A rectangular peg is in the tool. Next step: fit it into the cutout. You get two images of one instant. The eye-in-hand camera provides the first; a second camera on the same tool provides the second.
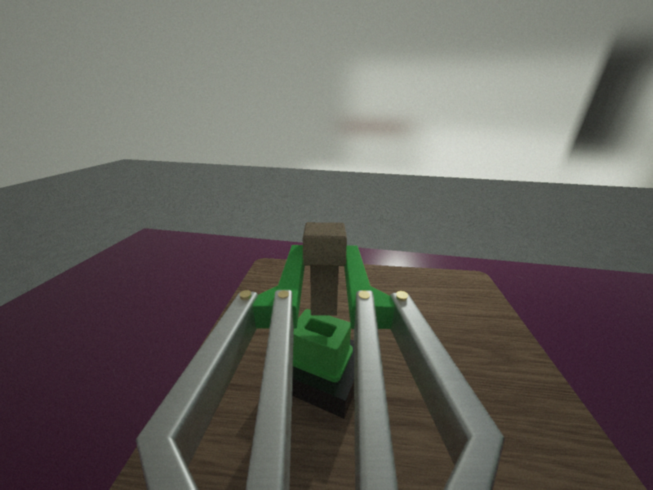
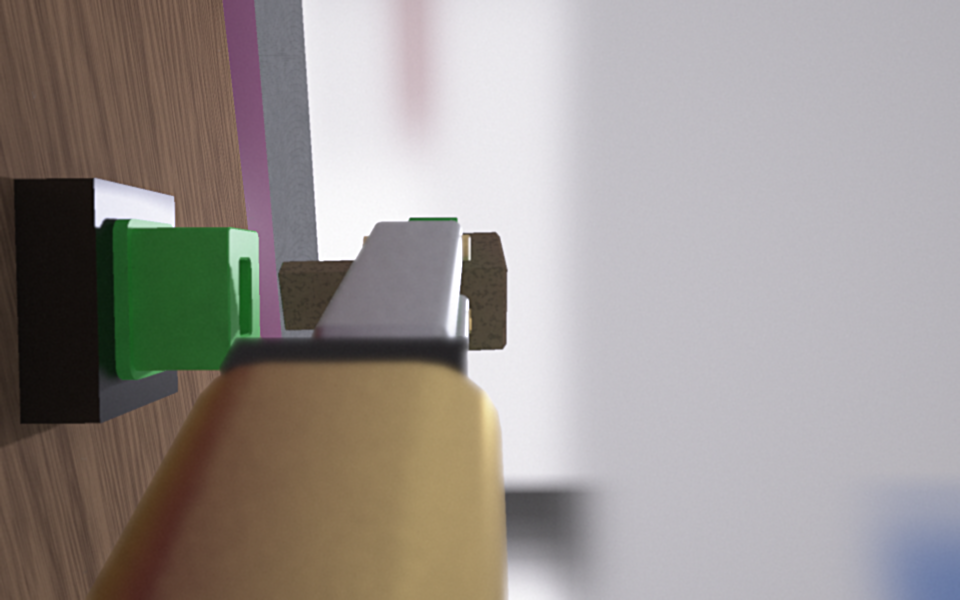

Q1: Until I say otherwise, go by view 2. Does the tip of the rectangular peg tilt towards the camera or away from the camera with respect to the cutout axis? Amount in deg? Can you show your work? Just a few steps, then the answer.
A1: If it were straight, the rectangular peg would be seen about 76° from end-on
It's seen about 79° from end-on
Its back end leans 79 - 76 = 3° away from the camera, so its tip points towards the camera
Answer: Towards, 3°
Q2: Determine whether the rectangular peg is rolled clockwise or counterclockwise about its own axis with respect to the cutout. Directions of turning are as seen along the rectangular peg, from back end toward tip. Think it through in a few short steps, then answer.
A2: Across its tip, its midline runs from [279, 266] to [287, 324]
Matched to the cutout, that would run from [282, 264] to [284, 328]
So it's rolled about 24° counterclockwise
Answer: Counterclockwise
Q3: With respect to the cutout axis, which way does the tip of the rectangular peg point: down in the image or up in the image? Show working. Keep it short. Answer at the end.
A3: Tip at [283, 296]
50 mm back along its center line: [487, 289]
If it were straight, that would be at [487, 295]
The difference has a component of 5.5 px up in the image
At about 4.05 px/mm, that's 5.5 / 4.05 = 1.4 mm
Its back end leans asin(1.4 / 50) = 2° that way, so its tip points down in the image
Answer: Down
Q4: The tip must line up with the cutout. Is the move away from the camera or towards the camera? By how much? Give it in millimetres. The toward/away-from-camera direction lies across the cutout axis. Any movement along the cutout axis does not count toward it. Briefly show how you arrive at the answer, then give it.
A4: View 2: tip at [283, 296], cutout at [245, 297]
View 1: tip at [323, 312], cutout at [320, 327]
Let g be the gap along the axis, d the offset away from view 2's camera, and s the offset downward in view 2
s ≈ -0.2 mm
In view 2 it looks 8.9 mm out along the axis: 0.96 g + 0.28 d = 8.9
In view 1 it looks 2.2 mm across the axis (right is positive): 0.46 d + 0.89 s = 2.2
Solving: g = 7.8 mm, d = 5.2 mm
Answer: Towards, 5.2 mm
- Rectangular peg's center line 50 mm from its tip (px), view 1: [324, 235]
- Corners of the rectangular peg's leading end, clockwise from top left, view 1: [311, 308], [336, 308], [337, 316], [310, 315]
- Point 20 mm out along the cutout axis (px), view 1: [320, 301]
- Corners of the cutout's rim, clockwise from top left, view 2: [238, 259], [250, 259], [252, 333], [240, 336]
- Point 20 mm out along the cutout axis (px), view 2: [329, 296]
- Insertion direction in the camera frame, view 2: [-1.00, 0.00, 0.00]
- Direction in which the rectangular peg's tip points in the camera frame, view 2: [-1.00, 0.03, -0.06]
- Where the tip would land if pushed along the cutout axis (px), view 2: [251, 296]
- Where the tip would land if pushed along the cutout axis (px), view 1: [323, 321]
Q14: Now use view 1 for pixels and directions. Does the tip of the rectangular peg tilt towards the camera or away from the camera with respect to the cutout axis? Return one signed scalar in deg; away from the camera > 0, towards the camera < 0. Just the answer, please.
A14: -4
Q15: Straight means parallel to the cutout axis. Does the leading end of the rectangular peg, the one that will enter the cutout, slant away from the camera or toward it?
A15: toward
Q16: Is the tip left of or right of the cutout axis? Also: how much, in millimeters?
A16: Right, 2.1 mm
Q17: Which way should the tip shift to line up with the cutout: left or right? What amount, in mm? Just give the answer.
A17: Left, 2.1 mm
